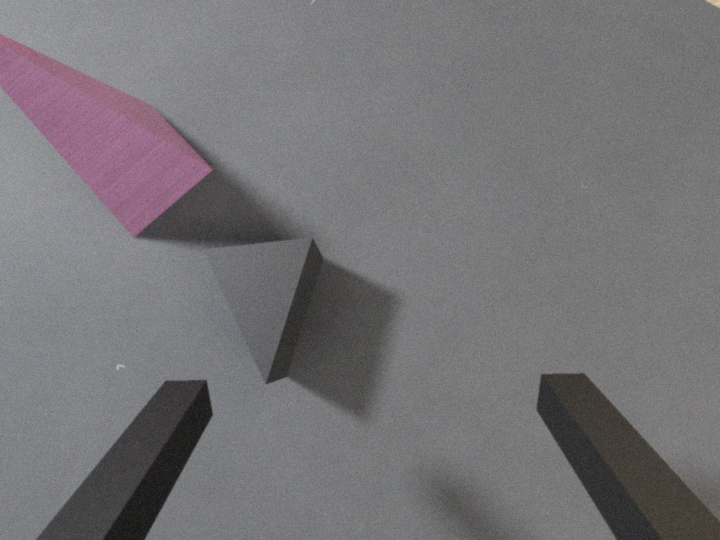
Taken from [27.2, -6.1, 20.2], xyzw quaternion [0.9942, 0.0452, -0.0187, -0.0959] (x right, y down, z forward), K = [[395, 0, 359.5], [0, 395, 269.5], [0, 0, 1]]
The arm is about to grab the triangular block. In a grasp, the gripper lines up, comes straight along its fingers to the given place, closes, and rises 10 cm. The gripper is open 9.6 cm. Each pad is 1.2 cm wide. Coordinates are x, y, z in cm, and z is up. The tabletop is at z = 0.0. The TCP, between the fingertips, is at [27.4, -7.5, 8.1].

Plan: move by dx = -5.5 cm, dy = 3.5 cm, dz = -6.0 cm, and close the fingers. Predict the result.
It's held firmly, and lifts cleanly.

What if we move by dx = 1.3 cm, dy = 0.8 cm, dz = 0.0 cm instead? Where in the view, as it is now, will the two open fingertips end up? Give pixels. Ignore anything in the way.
[258, 373] and [585, 367]

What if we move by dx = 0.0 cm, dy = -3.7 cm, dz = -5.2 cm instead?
[246, 475] and [483, 472]

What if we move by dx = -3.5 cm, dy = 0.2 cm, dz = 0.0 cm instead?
[97, 379] and [418, 373]

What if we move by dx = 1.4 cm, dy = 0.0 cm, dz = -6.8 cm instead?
[298, 382] and [507, 378]

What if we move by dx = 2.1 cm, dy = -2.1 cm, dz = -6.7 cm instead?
[308, 431] and [524, 428]

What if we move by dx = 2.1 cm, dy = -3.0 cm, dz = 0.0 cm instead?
[267, 518] and [617, 514]

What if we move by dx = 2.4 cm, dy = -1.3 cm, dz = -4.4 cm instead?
[308, 423] and [555, 419]

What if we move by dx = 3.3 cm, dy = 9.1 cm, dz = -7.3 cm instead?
[358, 203] and [546, 198]
